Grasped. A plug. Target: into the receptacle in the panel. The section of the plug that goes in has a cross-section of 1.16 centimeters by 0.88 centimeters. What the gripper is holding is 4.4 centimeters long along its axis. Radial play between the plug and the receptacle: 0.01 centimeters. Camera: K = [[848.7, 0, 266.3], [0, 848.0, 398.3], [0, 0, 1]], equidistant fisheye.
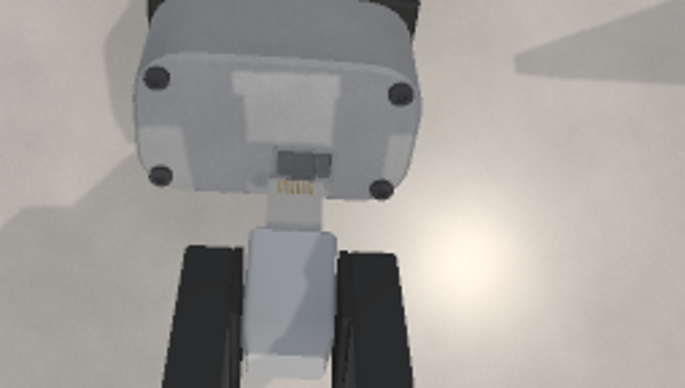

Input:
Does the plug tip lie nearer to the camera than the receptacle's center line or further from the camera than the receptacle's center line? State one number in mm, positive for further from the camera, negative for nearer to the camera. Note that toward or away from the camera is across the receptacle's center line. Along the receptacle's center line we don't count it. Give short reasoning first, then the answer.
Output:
Leading end at (295, 189), receptacle at (303, 164)
Gap along the axis ≈ 4.8 mm
Pushed straight in, it lands at (295, 174)
Its miss has a component of 10.8 px further from the camera
Scale that way ≈ 3.43 px/mm
Offset = 10.8 / 3.43 = 3.1 mm
=> 3.1
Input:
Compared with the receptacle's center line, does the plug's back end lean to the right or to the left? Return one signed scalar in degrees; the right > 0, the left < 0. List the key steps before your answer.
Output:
Leading end at (295, 189)
30 mm back along its center line: (289, 306)
If it were straight, that would be at (293, 292)
The difference has a component of 4.6 px to the left
At about 5.13 px/mm, that's 4.6 / 5.13 = 0.9 mm
Its back end leans asin(0.9 / 30) = 2° that way, so its leading end points to the right
=> -2
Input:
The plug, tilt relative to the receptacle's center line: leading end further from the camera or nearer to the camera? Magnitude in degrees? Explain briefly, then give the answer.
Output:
If it were straight, the plug would be seen about 42° from end-on
It's seen about 50° from end-on
Its back end leans 50 - 42 = 8° further from the camera, so its leading end points nearer to the camera
=> 8° nearer
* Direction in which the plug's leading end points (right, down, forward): [0.06, -0.90, 0.43]
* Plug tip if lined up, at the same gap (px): (303, 178)
